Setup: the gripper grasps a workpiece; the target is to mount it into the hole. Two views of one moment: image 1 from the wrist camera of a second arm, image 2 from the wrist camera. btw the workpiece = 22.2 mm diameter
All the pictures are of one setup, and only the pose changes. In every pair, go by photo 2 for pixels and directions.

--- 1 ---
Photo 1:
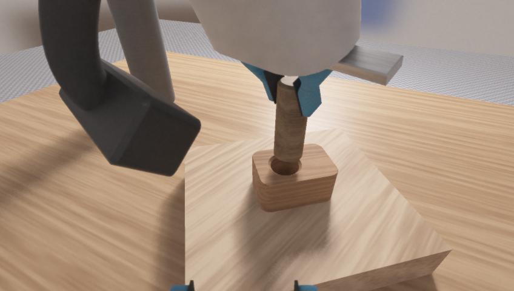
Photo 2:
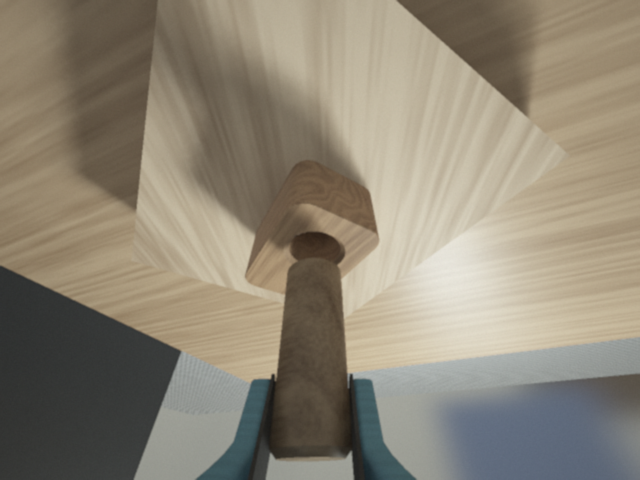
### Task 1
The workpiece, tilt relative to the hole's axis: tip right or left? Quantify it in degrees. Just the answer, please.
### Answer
left, 1°
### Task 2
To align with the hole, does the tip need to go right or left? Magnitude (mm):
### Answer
left, 0.2 mm
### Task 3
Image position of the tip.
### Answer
(314, 270)
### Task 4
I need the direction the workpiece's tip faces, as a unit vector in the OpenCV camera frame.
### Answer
[-0.01, -0.72, 0.69]

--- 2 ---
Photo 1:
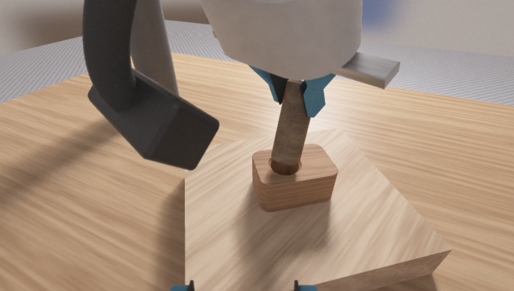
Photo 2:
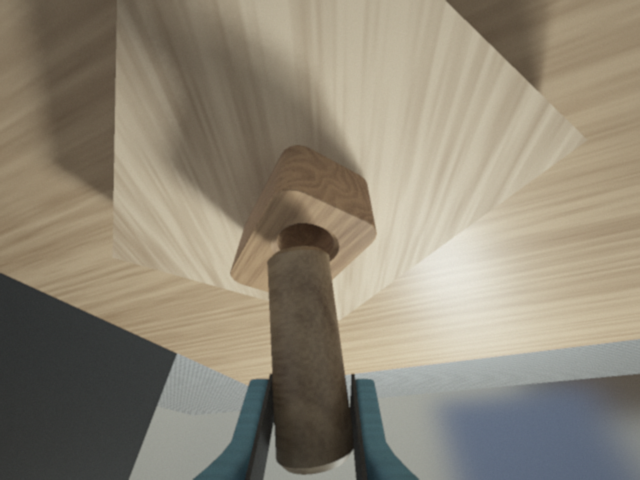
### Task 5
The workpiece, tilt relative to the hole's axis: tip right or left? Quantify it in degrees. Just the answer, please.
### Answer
left, 10°
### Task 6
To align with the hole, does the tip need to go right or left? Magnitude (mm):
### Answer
right, 2.5 mm
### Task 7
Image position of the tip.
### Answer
(298, 254)
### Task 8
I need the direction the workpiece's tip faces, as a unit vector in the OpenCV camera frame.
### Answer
[-0.13, -0.92, 0.38]

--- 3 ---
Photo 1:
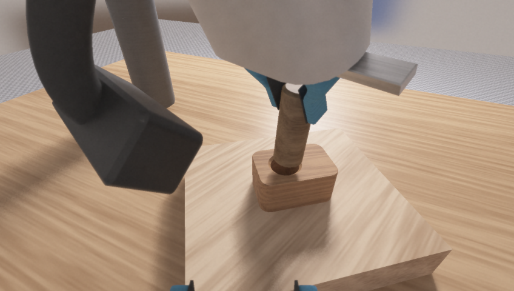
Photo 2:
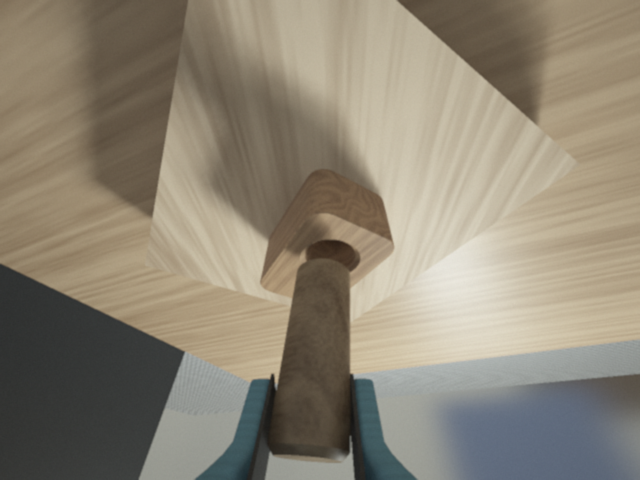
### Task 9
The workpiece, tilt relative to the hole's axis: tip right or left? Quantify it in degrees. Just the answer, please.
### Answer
right, 4°
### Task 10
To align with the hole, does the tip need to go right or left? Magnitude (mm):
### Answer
right, 2.7 mm
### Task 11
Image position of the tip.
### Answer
(323, 271)
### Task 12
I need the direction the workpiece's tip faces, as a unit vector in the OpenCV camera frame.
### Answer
[0.07, -0.72, 0.70]

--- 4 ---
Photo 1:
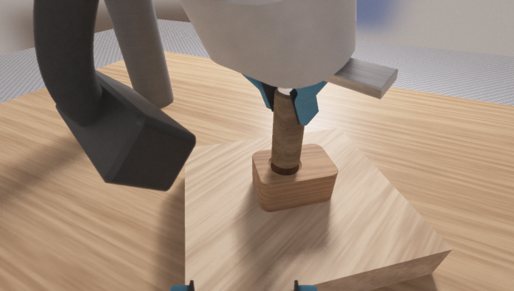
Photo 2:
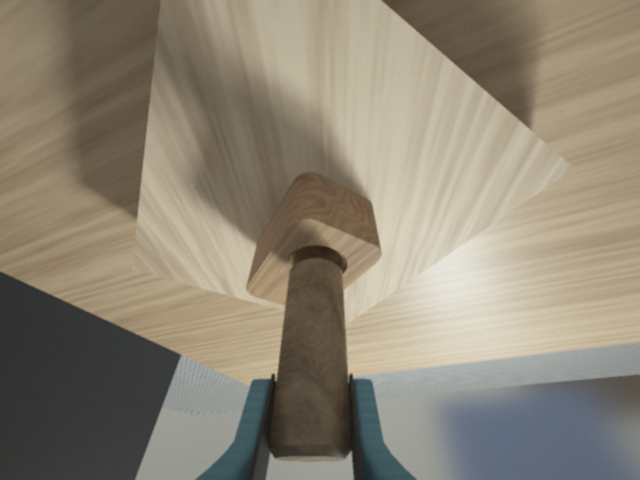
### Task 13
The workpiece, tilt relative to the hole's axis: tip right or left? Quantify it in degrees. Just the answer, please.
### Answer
0°
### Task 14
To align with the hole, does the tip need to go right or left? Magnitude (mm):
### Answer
0.0 mm
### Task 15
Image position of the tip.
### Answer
(316, 271)
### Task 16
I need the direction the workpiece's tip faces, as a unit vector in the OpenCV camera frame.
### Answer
[0.00, -0.71, 0.70]

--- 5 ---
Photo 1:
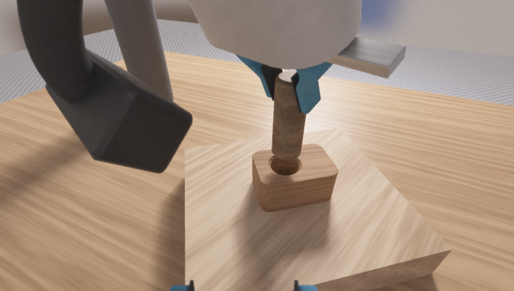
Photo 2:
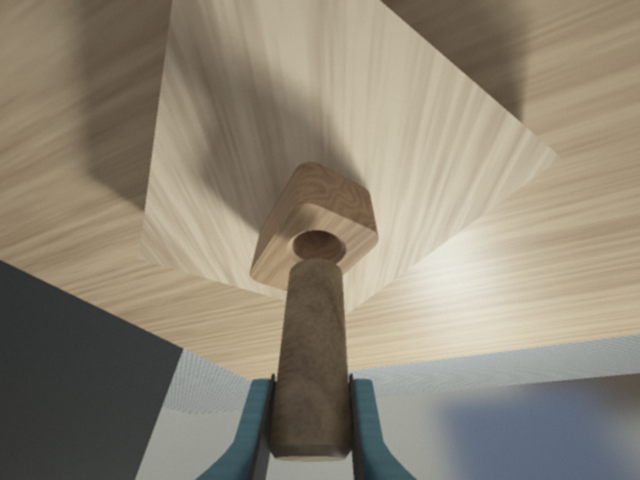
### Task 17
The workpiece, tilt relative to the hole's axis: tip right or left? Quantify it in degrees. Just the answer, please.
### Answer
0°
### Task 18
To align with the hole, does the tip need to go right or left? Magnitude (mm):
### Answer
0.0 mm
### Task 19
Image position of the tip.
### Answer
(316, 271)
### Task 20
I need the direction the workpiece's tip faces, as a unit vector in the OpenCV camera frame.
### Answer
[0.00, -0.71, 0.70]

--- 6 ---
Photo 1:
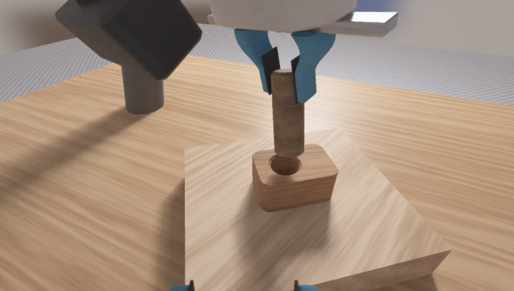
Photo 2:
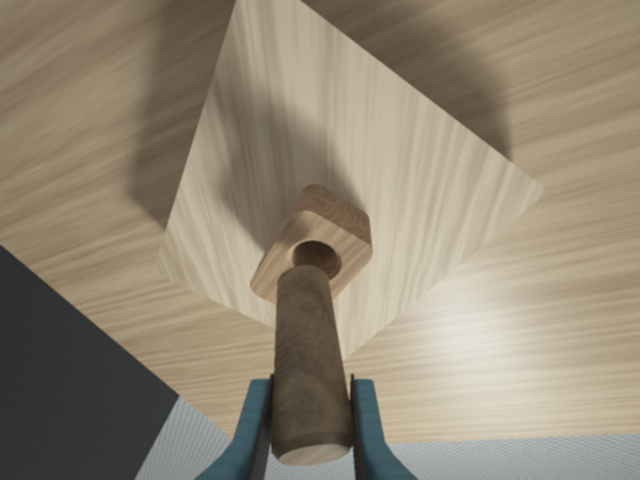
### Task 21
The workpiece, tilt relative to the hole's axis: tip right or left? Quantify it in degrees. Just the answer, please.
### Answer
left, 13°
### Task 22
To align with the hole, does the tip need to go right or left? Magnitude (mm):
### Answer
right, 3.0 mm
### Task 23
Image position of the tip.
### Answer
(303, 280)
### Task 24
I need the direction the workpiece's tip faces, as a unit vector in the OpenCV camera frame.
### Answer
[-0.12, -0.61, 0.78]
